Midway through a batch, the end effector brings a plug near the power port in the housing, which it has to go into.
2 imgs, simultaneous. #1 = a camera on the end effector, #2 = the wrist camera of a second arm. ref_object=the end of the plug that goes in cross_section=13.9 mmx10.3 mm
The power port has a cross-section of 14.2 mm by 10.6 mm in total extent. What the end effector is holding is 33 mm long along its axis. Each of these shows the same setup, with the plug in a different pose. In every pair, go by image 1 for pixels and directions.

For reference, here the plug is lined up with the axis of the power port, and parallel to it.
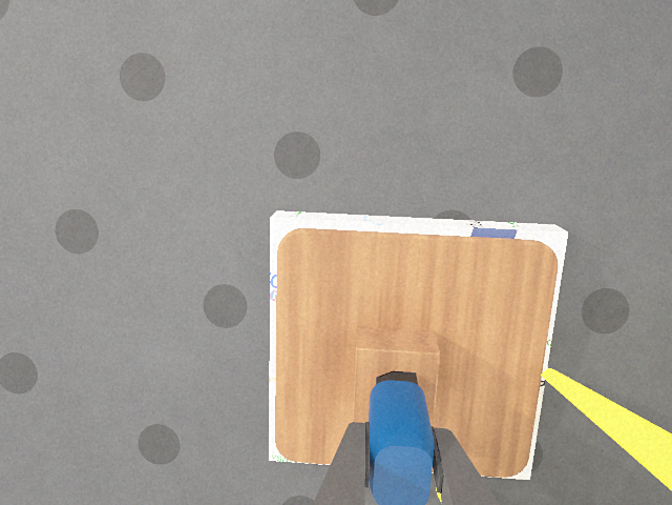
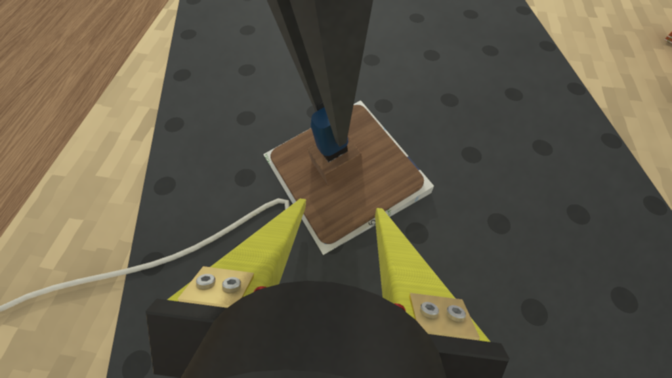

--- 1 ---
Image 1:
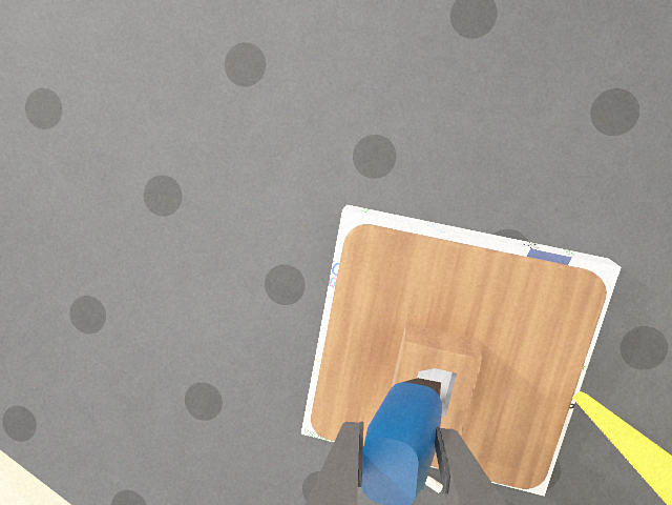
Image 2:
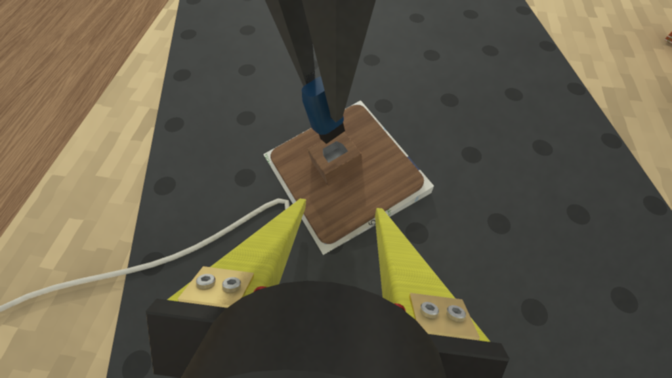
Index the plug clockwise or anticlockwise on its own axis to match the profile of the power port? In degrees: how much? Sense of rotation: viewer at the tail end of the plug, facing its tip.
8° clockwise
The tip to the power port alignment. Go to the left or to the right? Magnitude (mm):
3.7 mm right
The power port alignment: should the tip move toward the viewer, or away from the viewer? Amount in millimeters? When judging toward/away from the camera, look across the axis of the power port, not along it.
2.8 mm away
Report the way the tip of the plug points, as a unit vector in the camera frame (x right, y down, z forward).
[0.34, -0.17, 0.92]

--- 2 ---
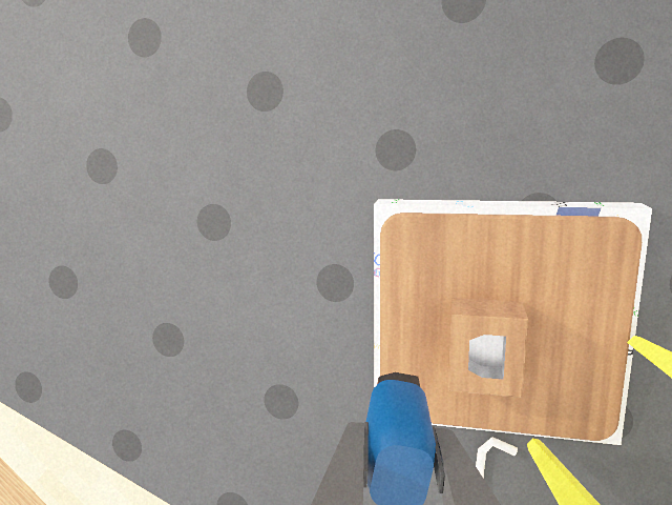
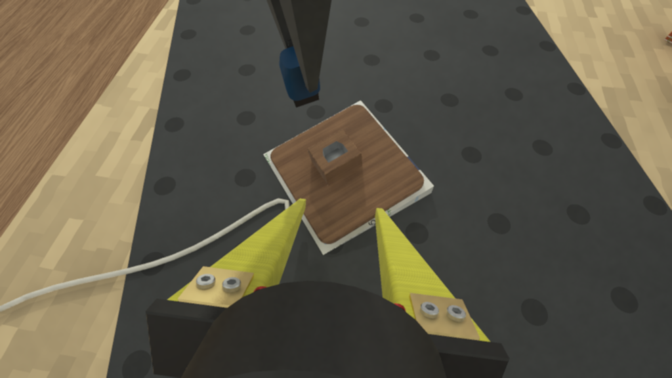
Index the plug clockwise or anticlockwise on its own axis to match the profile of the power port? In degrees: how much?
11° anticlockwise
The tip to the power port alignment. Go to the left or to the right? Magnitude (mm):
25.1 mm right
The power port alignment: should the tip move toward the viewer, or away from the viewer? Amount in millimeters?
1.8 mm toward
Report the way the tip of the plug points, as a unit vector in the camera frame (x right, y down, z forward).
[0.06, -0.25, 0.97]

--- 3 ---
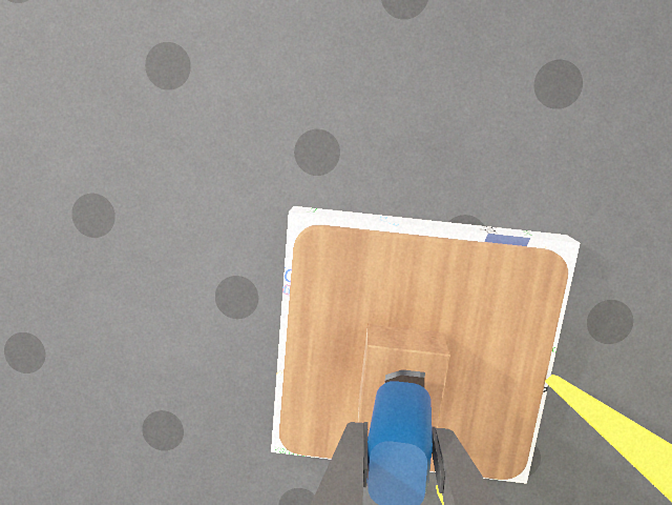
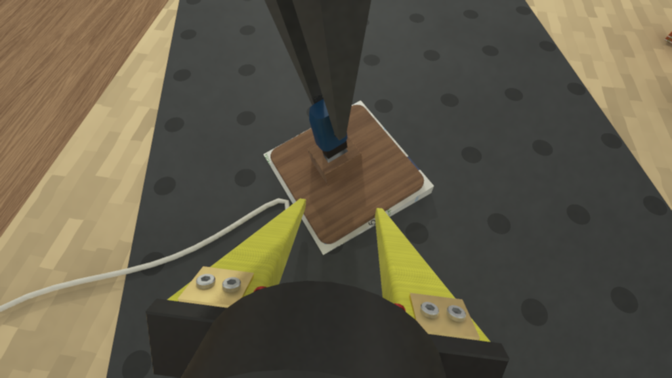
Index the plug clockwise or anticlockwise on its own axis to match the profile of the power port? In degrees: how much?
3° clockwise
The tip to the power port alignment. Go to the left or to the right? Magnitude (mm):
0.0 mm
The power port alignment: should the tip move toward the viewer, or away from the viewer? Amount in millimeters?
0.0 mm
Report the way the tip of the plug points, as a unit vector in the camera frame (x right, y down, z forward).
[0.16, -0.20, 0.97]

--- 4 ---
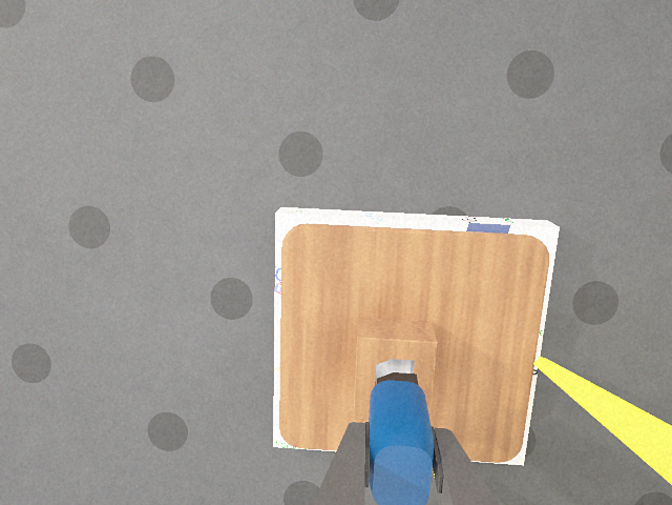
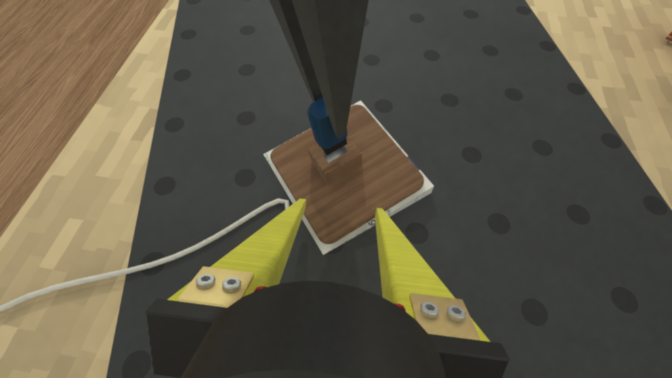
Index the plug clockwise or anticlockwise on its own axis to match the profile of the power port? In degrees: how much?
0°
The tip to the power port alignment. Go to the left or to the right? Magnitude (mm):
0.0 mm
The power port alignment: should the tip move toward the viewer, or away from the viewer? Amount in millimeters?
0.1 mm away
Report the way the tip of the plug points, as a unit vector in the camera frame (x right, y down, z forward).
[0.07, -0.25, 0.97]
